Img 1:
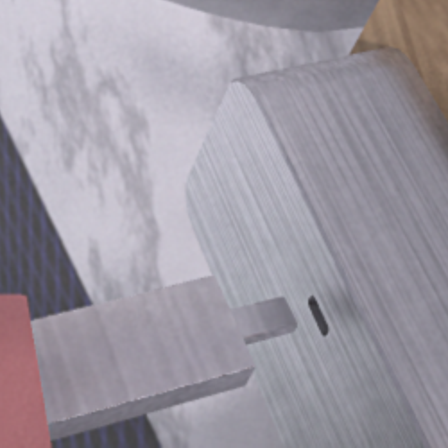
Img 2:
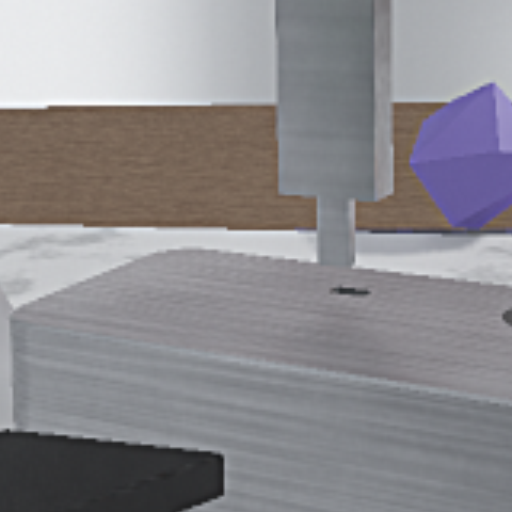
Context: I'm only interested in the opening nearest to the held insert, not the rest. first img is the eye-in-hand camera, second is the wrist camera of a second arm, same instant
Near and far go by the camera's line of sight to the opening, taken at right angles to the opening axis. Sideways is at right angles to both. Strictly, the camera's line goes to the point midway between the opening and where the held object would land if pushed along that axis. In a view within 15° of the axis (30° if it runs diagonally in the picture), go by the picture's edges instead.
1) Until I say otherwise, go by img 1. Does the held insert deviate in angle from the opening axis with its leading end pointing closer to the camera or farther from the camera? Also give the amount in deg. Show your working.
Leading end at (289, 313)
20 mm back along its center line: (115, 359)
If it were straight, that would be at (115, 359)
The difference has a component of 0.0 px closer to the camera
At about 2.84 px/mm, that's 0.0 / 2.84 = 0.0 mm
Its back end leans asin(0.0 / 20) = 0° that way
Final answer: 0°
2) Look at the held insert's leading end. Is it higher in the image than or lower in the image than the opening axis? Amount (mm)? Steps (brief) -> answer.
Leading end at (289, 313), opening at (318, 315)
Gap along the axis ≈ 2.7 mm
Pushed straight in, it lands at (311, 307)
Its miss has a component of 9.6 px up in the image
Scale that way ≈ 10.31 px/mm
Offset = 9.6 / 10.31 = 0.9 mm
Final answer: Higher, 0.9 mm
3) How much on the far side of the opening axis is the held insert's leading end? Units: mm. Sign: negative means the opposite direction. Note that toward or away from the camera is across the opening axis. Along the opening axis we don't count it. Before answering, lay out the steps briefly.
Img 1: leading end at (289, 313), opening at (318, 315)
Img 2: leading end at (336, 264), opening at (350, 291)
Let g be the gap along the axis, d the offset away from img 1's camera, and s the offset downward in img 1
s ≈ -0.9 mm
In img 1 it looks 2.9 mm out along the axis: 0.9 g + 0.43 d = 2.9
In img 2 it looks -1.3 mm across the axis (right is positive): -0.7 d + 0.72 s = -1.3
Solving: g = 2.8 mm, d = 0.9 mm
Final answer: 0.9
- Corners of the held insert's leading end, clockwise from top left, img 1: (283, 293), (298, 325), (294, 333), (279, 301)
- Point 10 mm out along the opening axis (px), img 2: (349, 191)
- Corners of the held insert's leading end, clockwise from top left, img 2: (315, 264), (323, 260), (357, 263), (349, 268)
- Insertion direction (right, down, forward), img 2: [0.02, 0.99, 0.17]
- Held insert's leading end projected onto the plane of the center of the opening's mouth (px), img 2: (336, 291)
